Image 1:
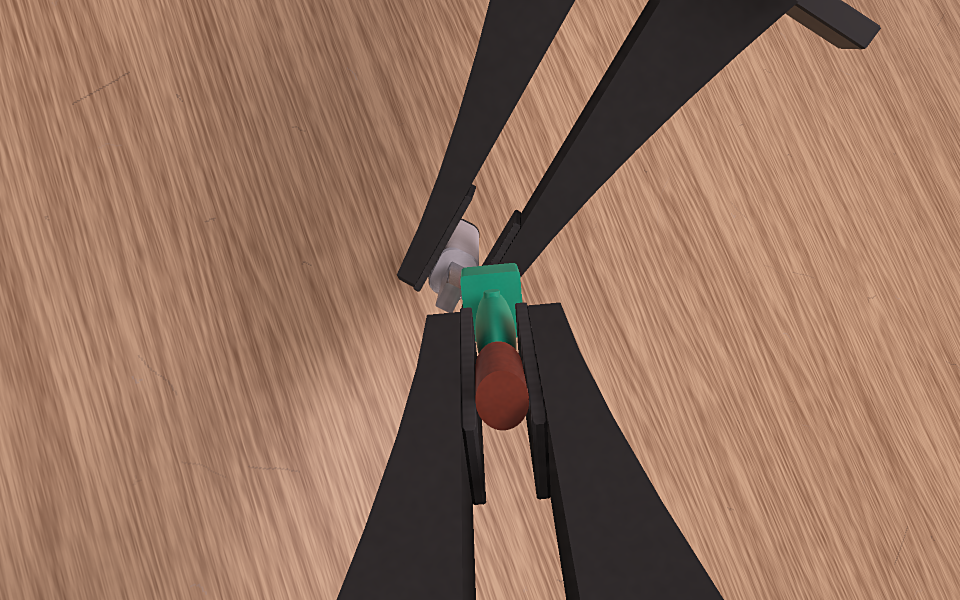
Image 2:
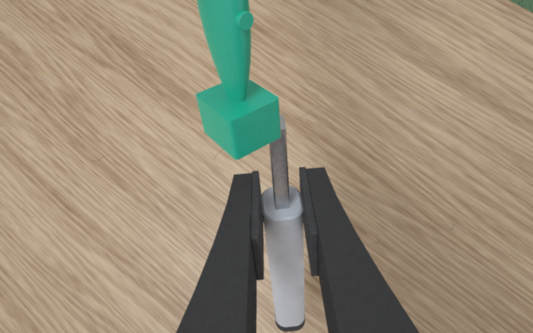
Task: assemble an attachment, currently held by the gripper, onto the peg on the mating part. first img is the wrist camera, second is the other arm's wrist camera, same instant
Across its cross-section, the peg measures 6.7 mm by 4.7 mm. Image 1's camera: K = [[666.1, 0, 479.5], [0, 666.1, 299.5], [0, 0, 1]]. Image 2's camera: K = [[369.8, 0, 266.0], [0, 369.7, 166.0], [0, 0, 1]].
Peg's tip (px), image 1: (449, 298)
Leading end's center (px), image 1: (491, 296)
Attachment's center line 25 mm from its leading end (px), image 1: (494, 323)
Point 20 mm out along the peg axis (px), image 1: (445, 319)
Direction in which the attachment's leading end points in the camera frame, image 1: [-0.01, -0.23, 0.97]
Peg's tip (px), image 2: (276, 122)
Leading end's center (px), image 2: (242, 134)
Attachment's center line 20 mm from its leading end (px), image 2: (230, 58)
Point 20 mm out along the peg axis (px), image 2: (270, 49)
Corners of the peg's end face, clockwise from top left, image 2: (266, 116), (283, 114), (286, 129), (268, 131)
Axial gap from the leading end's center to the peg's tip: 1.3 mm
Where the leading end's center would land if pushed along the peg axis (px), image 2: (242, 138)
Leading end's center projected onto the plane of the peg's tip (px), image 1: (491, 295)
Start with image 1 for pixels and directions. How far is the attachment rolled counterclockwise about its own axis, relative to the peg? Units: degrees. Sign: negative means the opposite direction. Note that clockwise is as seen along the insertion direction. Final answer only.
33
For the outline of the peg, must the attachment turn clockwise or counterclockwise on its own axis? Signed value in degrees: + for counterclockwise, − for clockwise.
-33
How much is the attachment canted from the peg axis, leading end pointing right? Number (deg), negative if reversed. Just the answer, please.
0
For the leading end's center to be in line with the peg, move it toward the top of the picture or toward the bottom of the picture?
Down
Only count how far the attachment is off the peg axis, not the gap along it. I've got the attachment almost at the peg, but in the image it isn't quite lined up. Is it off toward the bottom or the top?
top
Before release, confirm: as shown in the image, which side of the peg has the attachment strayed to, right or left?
Right
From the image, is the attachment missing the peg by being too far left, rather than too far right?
No
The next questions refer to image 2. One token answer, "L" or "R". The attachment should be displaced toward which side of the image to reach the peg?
R
